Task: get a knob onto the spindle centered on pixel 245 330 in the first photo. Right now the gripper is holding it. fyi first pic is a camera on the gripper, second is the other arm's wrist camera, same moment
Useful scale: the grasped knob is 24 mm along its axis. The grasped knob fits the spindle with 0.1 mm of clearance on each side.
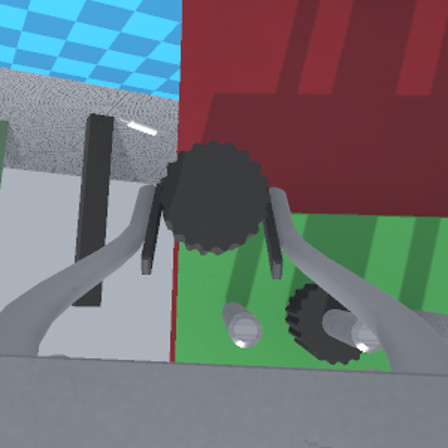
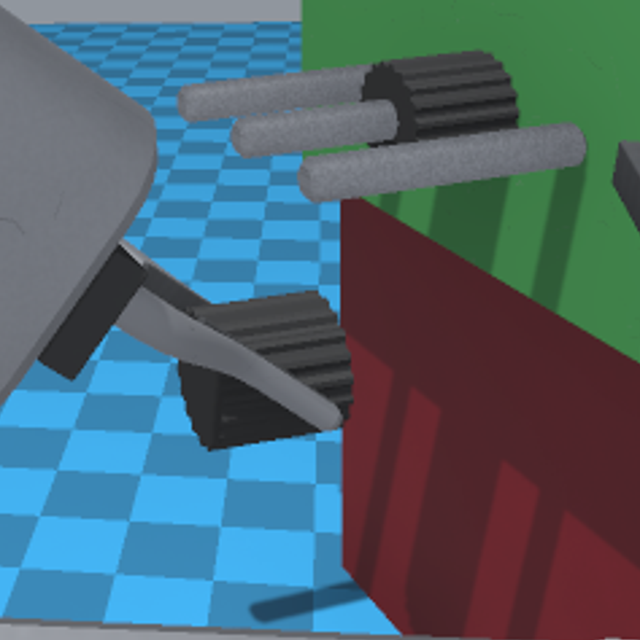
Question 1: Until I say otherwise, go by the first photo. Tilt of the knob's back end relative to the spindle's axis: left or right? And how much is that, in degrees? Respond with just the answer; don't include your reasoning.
right, 2°
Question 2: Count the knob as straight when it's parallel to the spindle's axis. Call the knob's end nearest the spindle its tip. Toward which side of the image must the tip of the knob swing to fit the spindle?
Right
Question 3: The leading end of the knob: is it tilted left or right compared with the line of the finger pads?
left
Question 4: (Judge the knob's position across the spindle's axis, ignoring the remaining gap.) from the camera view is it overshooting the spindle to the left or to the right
to the left
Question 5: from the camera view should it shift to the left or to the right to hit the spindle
to the right
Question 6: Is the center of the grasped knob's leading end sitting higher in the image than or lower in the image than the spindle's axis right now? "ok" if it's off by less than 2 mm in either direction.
higher
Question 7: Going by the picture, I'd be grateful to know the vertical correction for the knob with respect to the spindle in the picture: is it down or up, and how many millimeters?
Down, 31 mm
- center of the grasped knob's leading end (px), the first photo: (209, 208)
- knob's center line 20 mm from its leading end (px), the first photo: (213, 196)
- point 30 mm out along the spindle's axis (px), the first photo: (257, 346)
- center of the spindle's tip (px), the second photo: (304, 180)
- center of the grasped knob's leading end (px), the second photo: (323, 359)
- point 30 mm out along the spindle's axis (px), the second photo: (149, 202)
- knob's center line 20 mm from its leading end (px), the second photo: (219, 375)
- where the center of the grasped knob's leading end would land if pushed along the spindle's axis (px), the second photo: (330, 358)
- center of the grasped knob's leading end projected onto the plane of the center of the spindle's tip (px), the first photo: (209, 209)
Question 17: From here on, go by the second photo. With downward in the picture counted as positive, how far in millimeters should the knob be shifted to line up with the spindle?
-32 mm
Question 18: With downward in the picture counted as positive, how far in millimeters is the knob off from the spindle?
+32 mm
